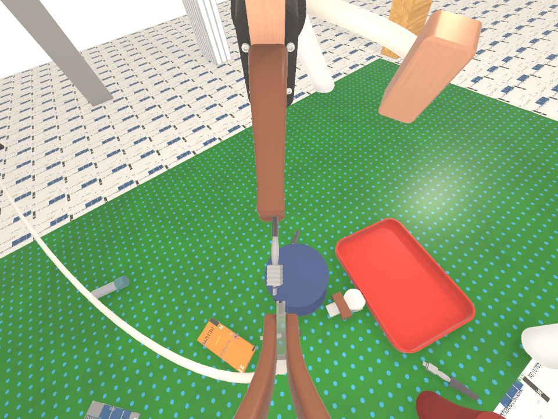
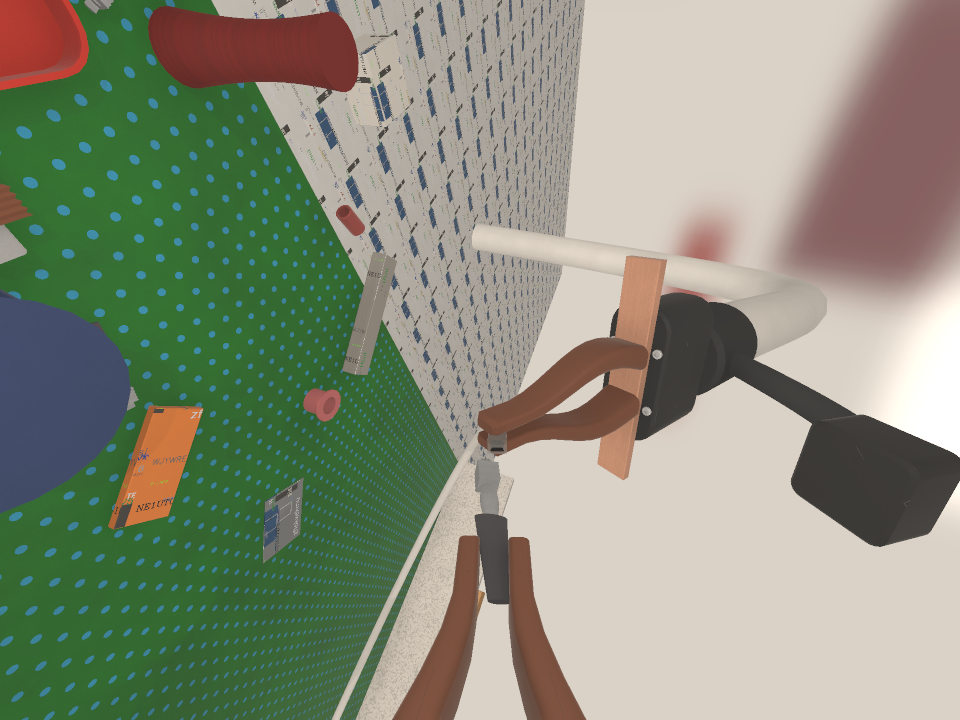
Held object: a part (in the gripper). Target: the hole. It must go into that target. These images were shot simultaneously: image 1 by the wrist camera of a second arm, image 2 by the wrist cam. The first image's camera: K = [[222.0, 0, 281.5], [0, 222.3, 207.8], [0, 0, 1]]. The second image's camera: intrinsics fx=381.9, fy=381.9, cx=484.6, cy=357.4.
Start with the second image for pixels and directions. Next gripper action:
Swing the part's tail end 5° left, pivoting on its tip. Turn it 11° counterclockwise, as seen from its tail end. Shift the part 0.4 cm right and 0.3 cm to the near side. Then guide it straight in.
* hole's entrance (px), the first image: (280, 301)
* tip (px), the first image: (275, 294)
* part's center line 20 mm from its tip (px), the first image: (275, 255)
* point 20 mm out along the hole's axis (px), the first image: (280, 260)
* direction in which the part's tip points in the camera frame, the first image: [0.00, 0.98, -0.19]
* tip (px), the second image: (485, 460)
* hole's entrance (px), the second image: (497, 449)
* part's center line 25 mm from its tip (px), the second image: (489, 506)
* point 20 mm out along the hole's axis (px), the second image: (496, 483)
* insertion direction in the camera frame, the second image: [0.04, -0.38, 0.93]
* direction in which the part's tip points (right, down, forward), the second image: [-0.06, -0.37, 0.93]
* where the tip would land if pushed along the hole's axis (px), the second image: (485, 455)
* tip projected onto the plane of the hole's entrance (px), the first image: (275, 300)
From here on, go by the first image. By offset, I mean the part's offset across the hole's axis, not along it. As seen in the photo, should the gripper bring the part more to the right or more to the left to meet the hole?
It should bring it more to the right.
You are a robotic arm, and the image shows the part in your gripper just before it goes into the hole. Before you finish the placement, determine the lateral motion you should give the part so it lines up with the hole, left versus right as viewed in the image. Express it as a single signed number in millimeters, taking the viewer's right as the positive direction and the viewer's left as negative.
+3 mm
